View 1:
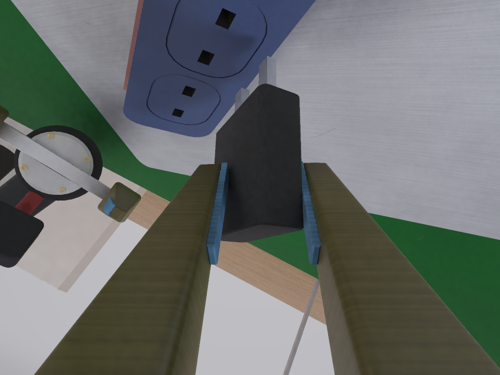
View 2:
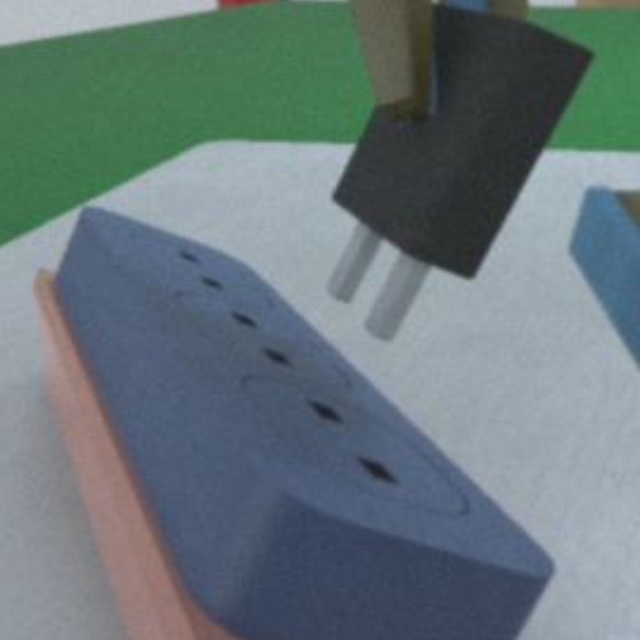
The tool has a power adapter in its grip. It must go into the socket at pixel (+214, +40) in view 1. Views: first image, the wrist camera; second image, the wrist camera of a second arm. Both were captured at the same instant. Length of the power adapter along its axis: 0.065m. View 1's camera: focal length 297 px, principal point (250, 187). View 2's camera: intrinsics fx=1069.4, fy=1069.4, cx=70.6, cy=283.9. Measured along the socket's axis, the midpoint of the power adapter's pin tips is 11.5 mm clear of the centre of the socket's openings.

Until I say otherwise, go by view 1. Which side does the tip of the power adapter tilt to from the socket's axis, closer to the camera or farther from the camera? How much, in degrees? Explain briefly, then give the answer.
Tip at (254, 77)
50 mm back along its center line: (251, 193)
If it were straight, that would be at (252, 191)
The difference has a component of 1.5 px farther from the camera
At about 0.89 px/mm, that's 1.5 / 0.89 = 1.7 mm
Its tail end leans asin(1.7 / 50) = 2° that way, so its tip points closer to the camera
Final answer: 2° closer

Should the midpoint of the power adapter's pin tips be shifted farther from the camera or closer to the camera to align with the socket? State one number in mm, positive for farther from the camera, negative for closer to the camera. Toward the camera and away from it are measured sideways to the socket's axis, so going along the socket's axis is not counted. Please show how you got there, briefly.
View 1: tip at (254, 77), socket at (214, 40)
View 2: tip at (355, 315), socket at (260, 337)
Let g be the gap along the axis, d the offset away from view 1's camera, and s the offset to the right in view 1
s ≈ 16.6 mm
In view 1 it looks 12.0 mm out along the axis: 0.71 g + 0.71 d - 0.06 s = 12.0
In view 2 it looks 12.9 mm out along the axis: 0.98 g - 0.14 d + 0.16 s = 12.9
Solving: g = 11.4 mm, d = 6.9 mm
Final answer: -6.9

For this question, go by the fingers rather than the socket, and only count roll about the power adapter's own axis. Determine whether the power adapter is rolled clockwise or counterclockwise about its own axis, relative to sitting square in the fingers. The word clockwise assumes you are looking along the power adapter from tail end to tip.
clockwise

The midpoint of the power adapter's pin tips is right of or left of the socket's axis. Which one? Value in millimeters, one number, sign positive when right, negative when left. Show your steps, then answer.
Tip at (254, 77), socket at (214, 40)
Gap along the axis ≈ 11.5 mm
Pushed straight in, it lands at (254, 55)
Its miss has a component of 40.1 px right
Scale that way ≈ 2.41 px/mm
Offset = 40.1 / 2.41 = 16.6 mm
Final answer: 16.6

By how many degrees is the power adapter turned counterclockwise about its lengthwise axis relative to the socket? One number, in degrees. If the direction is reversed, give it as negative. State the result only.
0
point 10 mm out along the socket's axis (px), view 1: (213, 60)
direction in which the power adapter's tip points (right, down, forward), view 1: [0.02, -0.95, 0.30]
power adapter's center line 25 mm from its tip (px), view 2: (410, 209)
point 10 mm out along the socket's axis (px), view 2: (279, 295)
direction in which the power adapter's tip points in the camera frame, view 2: [-0.38, 0.89, 0.27]
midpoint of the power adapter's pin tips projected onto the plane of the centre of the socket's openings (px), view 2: (333, 362)

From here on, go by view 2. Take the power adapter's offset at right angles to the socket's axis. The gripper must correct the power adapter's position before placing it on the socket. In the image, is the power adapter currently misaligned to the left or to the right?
To the right

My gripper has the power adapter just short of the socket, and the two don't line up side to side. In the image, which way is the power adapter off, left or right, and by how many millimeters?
Right, 16.0 mm
